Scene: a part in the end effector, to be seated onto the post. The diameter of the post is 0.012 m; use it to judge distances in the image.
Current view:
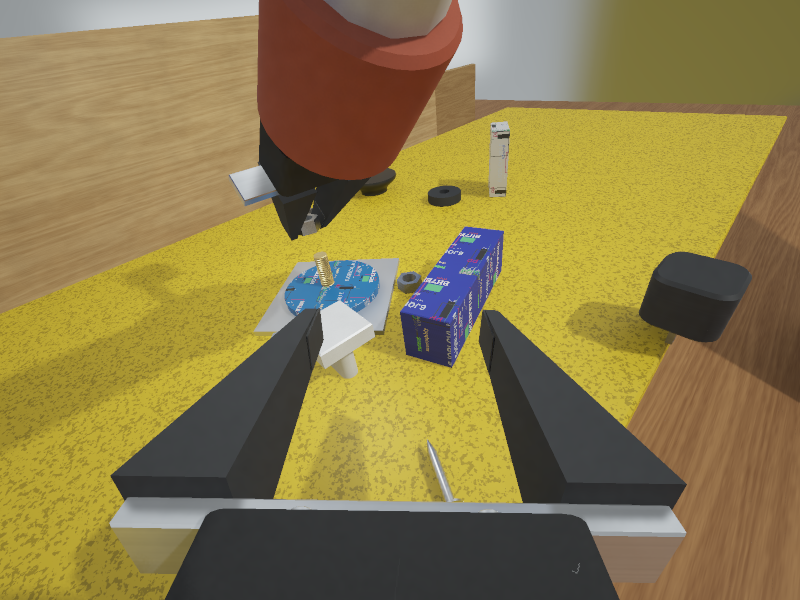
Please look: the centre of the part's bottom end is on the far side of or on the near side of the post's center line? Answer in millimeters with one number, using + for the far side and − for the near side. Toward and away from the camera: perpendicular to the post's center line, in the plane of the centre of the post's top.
-2.9

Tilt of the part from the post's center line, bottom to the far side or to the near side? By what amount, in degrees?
4 deg to the near side
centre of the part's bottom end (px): (308, 230)
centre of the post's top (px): (319, 254)
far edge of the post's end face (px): (319, 251)
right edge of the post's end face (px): (326, 253)
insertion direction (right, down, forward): [0.11, 0.79, 0.60]
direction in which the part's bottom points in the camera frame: [0.13, 0.83, 0.55]

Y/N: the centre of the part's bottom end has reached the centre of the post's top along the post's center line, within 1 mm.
no
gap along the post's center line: 25.0 mm
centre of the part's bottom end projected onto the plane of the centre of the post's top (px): (315, 257)
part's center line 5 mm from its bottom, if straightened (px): (306, 224)
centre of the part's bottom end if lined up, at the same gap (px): (312, 228)
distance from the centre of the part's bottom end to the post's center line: 4.9 mm
